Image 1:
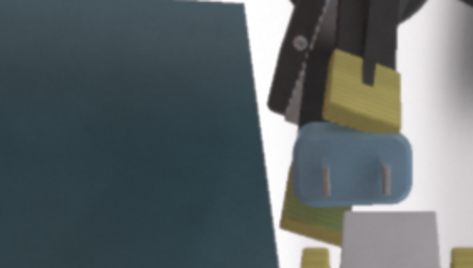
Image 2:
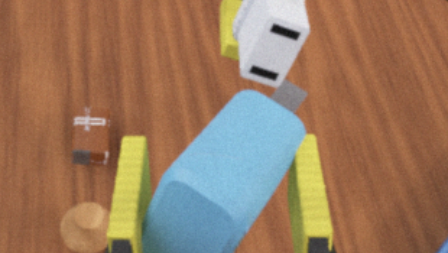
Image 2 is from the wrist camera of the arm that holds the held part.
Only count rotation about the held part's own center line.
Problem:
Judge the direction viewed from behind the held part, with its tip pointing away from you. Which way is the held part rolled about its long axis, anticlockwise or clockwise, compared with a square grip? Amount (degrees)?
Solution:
Clockwise, 22°
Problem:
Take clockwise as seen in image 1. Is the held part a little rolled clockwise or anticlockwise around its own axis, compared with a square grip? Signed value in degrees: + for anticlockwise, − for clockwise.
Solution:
+22
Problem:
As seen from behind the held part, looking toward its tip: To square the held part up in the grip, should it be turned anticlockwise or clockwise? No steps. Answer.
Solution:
Anticlockwise
